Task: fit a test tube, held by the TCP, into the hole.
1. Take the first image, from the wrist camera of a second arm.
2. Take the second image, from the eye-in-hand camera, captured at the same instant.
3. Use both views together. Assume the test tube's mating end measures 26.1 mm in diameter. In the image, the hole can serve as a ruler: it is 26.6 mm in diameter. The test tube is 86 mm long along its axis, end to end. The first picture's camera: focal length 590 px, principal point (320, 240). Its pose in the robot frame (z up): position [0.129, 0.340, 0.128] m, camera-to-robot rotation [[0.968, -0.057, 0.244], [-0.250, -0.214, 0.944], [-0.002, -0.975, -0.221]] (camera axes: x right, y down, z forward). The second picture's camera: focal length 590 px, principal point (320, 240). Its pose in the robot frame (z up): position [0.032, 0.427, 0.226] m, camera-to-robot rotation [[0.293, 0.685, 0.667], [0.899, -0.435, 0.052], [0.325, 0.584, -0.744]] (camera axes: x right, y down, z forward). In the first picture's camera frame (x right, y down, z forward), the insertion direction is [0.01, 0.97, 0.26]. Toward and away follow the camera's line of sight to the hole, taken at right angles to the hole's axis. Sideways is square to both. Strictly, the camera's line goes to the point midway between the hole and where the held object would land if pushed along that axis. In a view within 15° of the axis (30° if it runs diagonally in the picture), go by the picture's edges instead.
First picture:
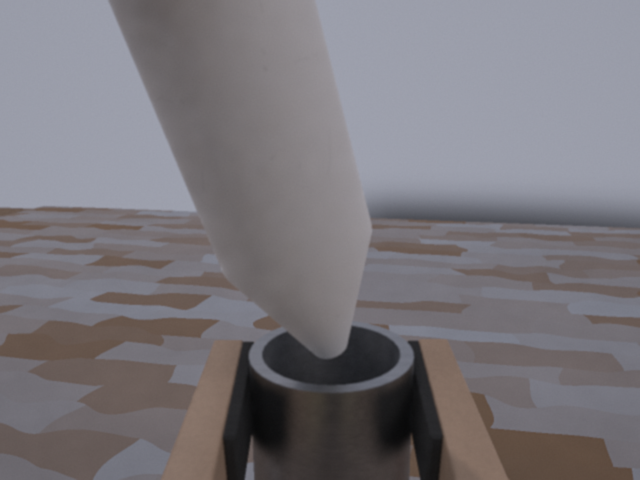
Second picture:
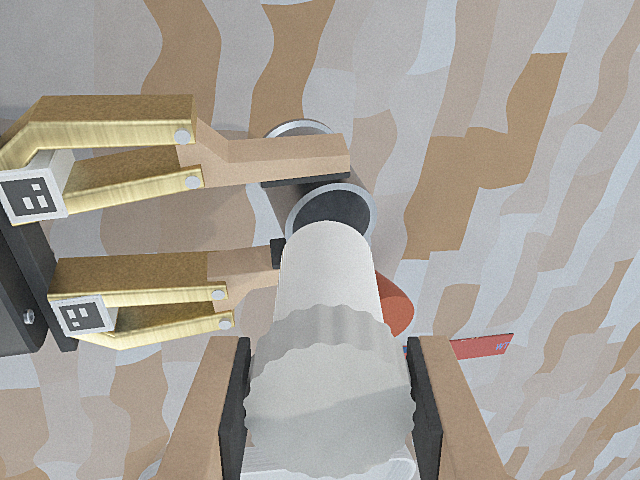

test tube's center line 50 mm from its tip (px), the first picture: (245, 92)
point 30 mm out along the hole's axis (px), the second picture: (363, 284)
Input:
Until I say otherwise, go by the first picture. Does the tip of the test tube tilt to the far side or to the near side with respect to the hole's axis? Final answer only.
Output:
far side
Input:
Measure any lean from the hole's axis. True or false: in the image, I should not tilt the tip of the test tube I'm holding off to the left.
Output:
False
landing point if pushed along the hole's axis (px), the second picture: (324, 225)
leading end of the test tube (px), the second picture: (326, 229)
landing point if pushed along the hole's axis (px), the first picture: (330, 357)
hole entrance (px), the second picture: (331, 224)
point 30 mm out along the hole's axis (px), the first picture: (330, 198)
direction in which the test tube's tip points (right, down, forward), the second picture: [0.00, -0.42, 0.91]
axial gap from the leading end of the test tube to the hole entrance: 2.3 mm
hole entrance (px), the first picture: (331, 351)
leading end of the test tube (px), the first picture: (330, 346)
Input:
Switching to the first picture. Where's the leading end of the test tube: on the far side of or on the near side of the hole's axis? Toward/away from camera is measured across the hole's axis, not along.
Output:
near side
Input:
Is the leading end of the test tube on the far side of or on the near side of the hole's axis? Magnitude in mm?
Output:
near side, 2.6 mm
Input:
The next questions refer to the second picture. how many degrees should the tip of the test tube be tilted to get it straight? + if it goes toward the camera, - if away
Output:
+19°
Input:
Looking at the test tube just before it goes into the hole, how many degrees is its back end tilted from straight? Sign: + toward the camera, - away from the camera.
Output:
+19°
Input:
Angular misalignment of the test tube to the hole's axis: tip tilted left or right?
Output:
right
